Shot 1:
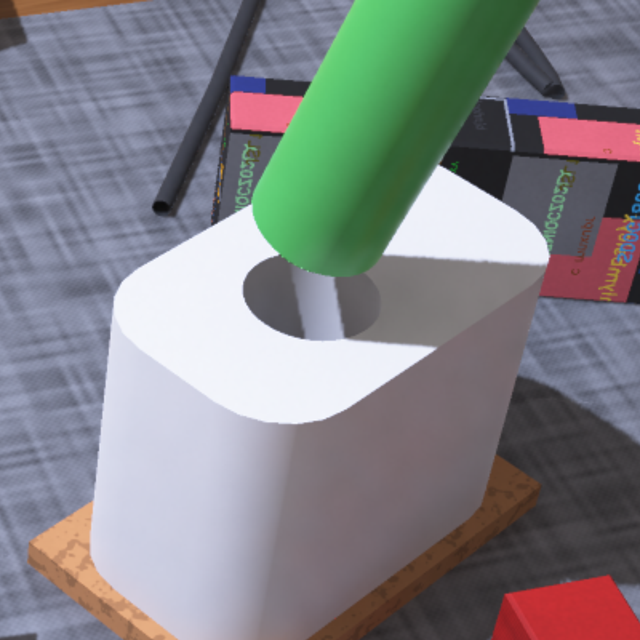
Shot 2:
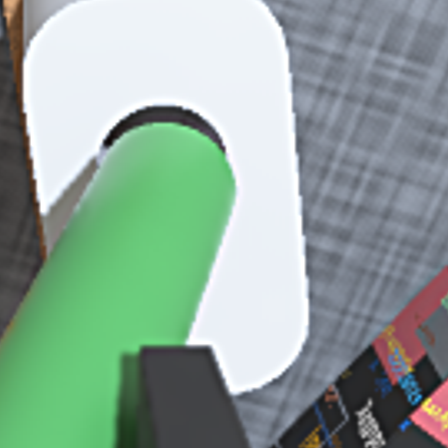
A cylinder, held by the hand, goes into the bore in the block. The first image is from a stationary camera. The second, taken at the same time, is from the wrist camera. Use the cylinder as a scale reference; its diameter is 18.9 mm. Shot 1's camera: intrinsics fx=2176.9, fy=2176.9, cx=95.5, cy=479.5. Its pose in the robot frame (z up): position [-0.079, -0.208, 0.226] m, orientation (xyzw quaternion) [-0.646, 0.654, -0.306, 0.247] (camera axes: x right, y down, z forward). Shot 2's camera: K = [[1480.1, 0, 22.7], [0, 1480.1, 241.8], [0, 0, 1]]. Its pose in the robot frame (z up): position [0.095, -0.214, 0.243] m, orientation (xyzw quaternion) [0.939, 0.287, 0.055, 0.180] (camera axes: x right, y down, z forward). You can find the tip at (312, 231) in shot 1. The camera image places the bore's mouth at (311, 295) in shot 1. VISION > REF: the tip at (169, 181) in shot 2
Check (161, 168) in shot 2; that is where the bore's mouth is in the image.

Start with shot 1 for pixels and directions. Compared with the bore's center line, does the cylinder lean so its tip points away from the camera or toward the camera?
Away
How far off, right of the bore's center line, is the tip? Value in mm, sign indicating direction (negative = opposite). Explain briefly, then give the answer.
Tip at (312, 231), bore at (311, 295)
Gap along the axis ≈ 11.8 mm
Pushed straight in, it lands at (300, 300)
Its miss has a component of 10.2 px left
Scale that way ≈ 7.36 px/mm
Offset = 10.2 / 7.36 = 1.4 mm
Answer: -1.4
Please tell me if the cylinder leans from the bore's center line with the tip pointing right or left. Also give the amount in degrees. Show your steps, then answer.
Tip at (312, 231)
30 mm back along its center line: (405, 70)
If it were straight, that would be at (347, 36)
The difference has a component of 62.9 px right
At about 8.22 px/mm, that's 62.9 / 8.22 = 7.7 mm
Its rear end leans asin(7.7 / 30) = 15° that way, so its tip points left
Answer: 15 degrees left
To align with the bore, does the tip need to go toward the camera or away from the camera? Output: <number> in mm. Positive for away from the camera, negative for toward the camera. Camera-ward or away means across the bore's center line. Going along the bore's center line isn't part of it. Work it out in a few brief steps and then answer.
Shot 1: tip at (312, 231), bore at (311, 295)
Shot 2: tip at (169, 181), bore at (161, 168)
Let g be the gap along the axis, d the offset away from shot 1's camera, and s the offset to the right in shot 1
s ≈ -1.4 mm
In shot 1 it looks 8.4 mm out along the axis: 0.79 g + 0.62 d = 8.4
In shot 2 it looks 2.1 mm out along the axis: 0.33 g + 0.84 d + 0.43 s = 2.1
Solving: g = 11.7 mm, d = -1.4 mm
Answer: 1.4
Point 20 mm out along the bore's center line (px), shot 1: (333, 176)
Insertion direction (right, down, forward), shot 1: [-0.07, 0.72, 0.69]
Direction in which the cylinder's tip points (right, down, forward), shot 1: [-0.30, 0.57, 0.77]
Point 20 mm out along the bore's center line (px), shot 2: (174, 217)
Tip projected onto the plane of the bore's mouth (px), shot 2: (162, 154)
